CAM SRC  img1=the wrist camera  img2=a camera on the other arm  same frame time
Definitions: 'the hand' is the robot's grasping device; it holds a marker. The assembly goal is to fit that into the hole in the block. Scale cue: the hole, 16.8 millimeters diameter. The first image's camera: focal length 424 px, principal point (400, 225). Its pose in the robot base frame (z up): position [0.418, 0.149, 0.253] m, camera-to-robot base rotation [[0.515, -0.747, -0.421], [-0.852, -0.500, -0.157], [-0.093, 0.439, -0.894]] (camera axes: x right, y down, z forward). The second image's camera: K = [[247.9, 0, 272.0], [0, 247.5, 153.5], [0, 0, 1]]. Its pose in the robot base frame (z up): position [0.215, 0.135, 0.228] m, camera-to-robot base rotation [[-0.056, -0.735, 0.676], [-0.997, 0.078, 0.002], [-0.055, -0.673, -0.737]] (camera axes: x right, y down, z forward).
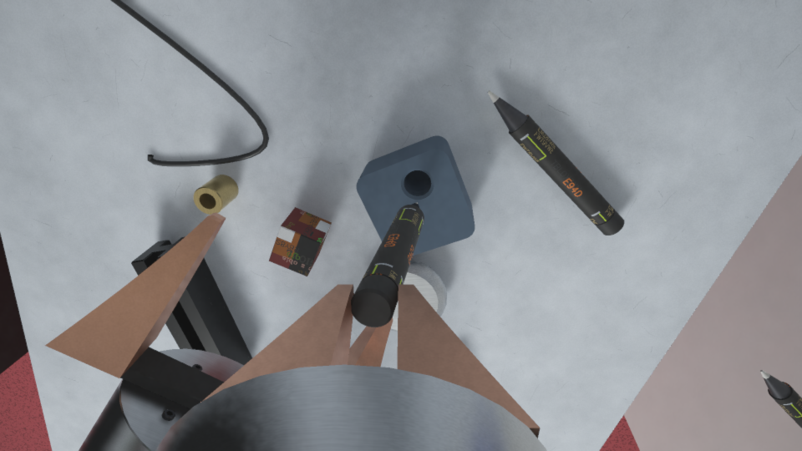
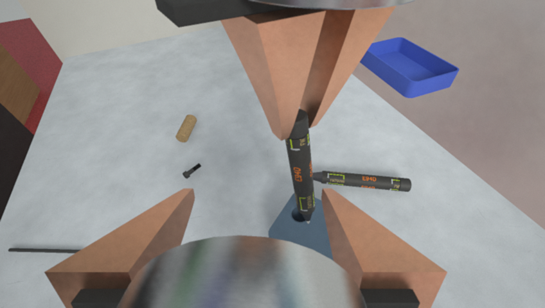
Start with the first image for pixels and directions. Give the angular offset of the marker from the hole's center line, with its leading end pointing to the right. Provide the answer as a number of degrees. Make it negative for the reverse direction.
5
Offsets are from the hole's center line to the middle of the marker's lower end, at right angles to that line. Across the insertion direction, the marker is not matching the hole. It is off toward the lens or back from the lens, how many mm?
Back from the lens, 12 mm.
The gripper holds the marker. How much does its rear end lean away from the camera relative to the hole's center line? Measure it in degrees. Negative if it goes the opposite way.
-5
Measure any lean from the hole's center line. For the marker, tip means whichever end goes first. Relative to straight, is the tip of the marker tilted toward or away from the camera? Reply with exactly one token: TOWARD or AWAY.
AWAY
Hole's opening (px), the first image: (417, 184)
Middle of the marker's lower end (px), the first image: (416, 203)
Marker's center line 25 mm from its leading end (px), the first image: (411, 216)
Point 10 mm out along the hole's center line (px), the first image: (416, 190)
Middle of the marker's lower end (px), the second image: (308, 222)
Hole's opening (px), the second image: (300, 213)
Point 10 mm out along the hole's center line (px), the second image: (300, 208)
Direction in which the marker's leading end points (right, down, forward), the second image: [0.17, 0.70, 0.70]
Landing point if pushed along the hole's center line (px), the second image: (308, 223)
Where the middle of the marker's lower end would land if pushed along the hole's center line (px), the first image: (416, 203)
